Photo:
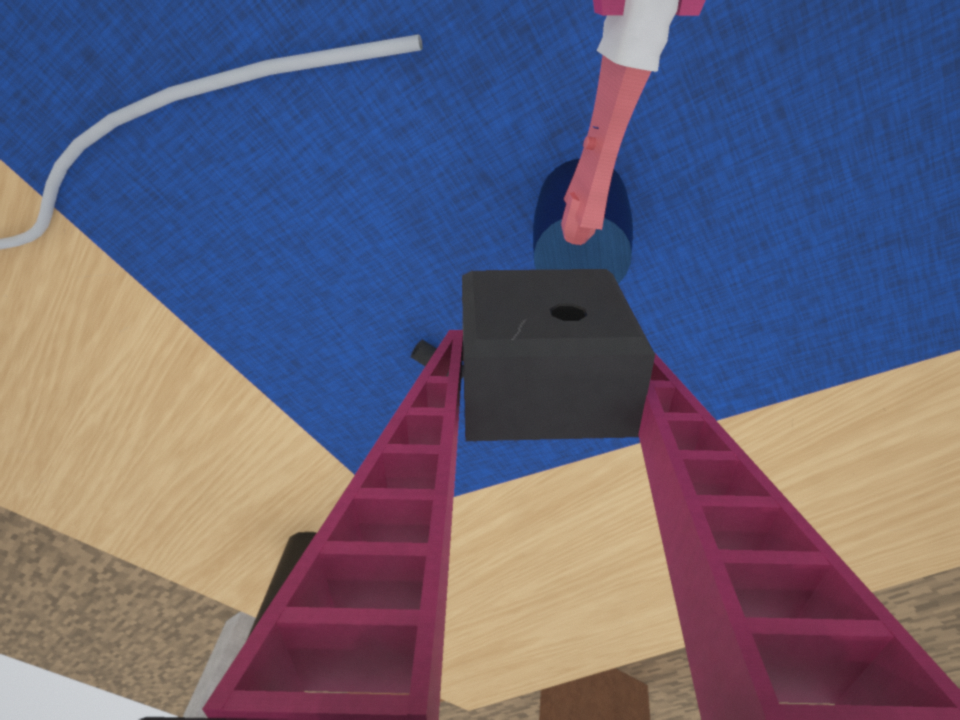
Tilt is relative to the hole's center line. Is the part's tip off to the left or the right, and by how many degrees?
The left, 10°

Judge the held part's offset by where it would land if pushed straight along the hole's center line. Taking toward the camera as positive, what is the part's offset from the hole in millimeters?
-6.5 mm

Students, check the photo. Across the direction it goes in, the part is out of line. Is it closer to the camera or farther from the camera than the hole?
Farther
